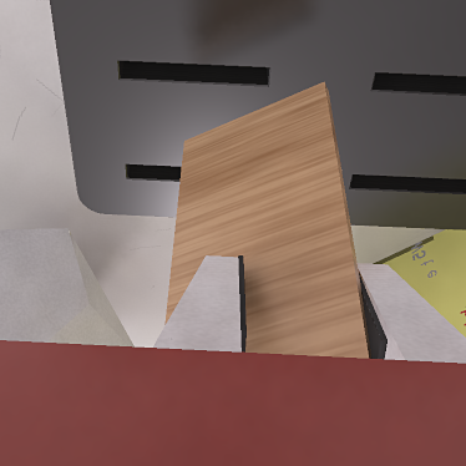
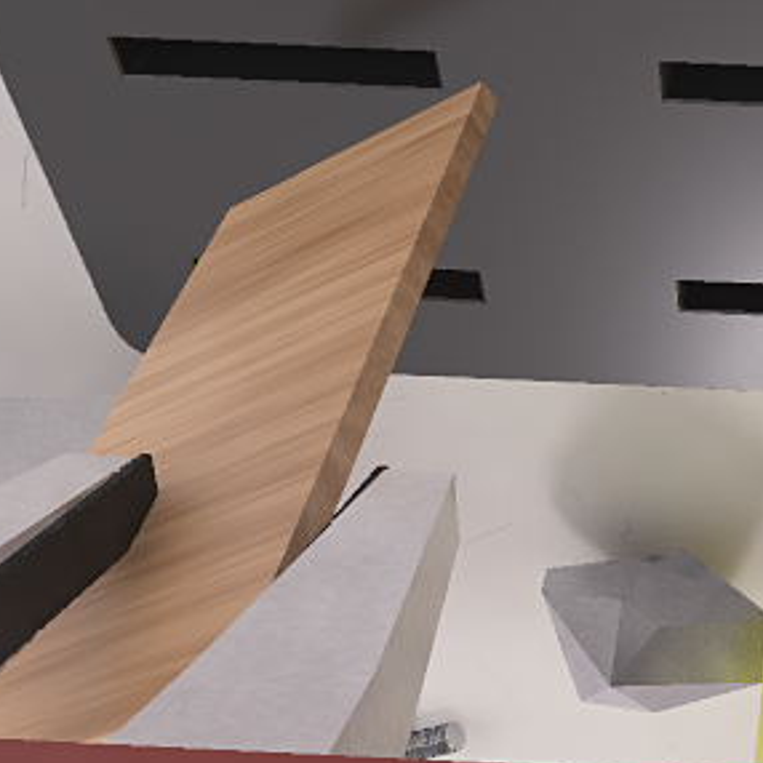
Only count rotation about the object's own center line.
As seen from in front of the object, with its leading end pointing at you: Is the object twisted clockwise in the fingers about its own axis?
yes

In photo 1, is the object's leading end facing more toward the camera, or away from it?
away

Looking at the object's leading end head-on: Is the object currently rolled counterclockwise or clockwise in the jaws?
clockwise

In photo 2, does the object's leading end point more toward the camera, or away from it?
away
